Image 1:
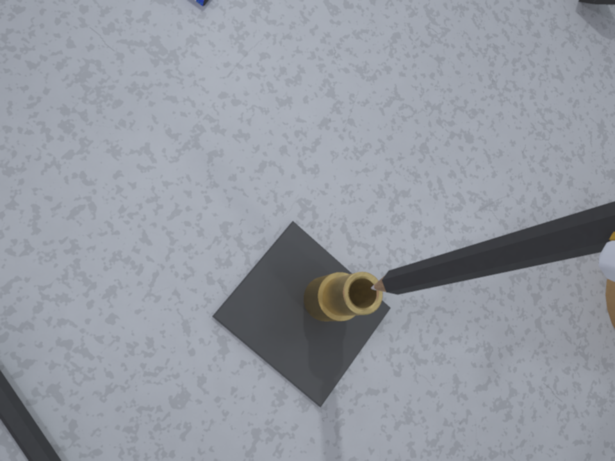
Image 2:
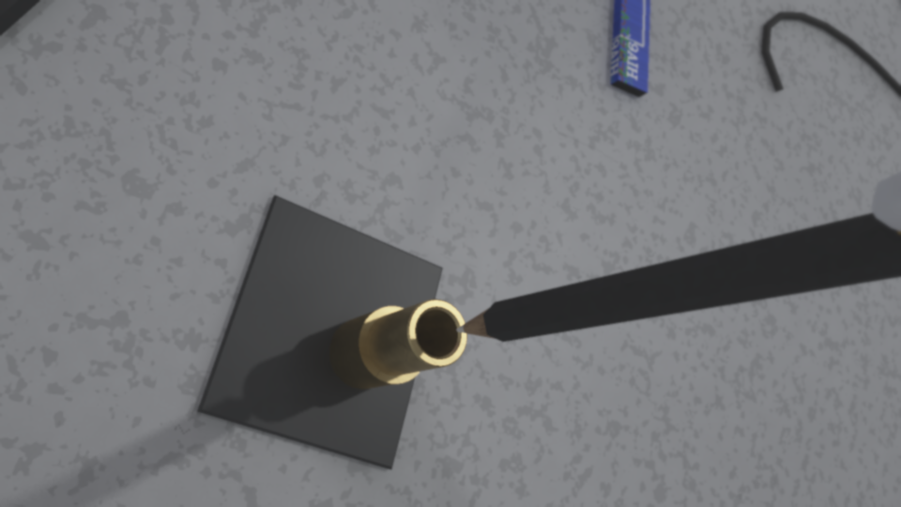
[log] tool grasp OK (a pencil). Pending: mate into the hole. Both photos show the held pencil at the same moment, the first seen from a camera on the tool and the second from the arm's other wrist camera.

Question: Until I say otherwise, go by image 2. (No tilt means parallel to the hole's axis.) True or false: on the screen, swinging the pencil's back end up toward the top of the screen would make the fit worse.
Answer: False

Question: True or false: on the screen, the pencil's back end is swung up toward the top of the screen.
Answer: False

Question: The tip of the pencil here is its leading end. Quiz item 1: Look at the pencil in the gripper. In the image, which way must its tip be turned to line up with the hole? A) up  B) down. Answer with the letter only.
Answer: B

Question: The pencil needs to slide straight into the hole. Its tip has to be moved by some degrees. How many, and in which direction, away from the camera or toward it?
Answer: 3 degrees, away from the camera.

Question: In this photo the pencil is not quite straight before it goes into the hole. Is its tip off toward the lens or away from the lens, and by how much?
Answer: Toward the lens, 3°

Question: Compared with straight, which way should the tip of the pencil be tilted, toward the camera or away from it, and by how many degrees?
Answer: Away from the camera, 3°

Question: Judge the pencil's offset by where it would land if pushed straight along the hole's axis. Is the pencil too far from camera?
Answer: Yes

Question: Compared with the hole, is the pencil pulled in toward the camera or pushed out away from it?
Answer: Pushed out
